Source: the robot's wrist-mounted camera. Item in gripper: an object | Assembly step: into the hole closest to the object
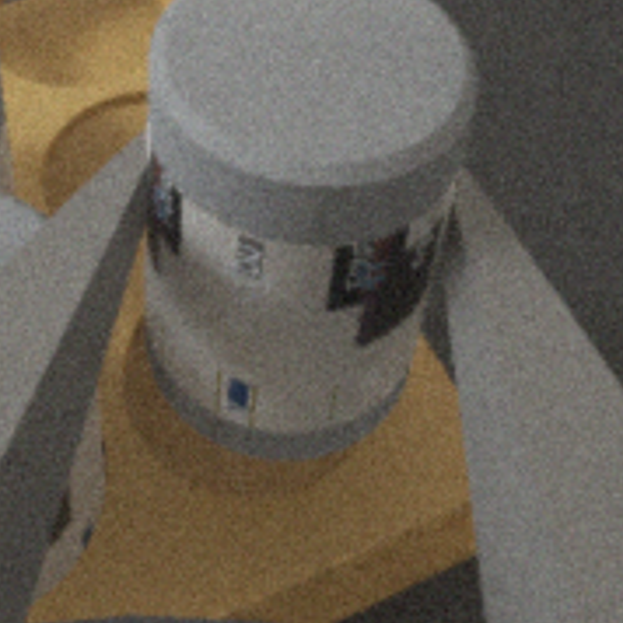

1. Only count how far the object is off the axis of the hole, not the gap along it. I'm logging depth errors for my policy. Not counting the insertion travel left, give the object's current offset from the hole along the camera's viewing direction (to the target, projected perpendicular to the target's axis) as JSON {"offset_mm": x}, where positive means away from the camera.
{"offset_mm": -3.8}
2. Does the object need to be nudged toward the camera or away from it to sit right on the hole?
Away from it
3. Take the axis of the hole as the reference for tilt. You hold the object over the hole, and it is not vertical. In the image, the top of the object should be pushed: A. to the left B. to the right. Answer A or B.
A
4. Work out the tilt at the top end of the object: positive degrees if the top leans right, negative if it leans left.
+2°
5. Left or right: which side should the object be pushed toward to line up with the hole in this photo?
left
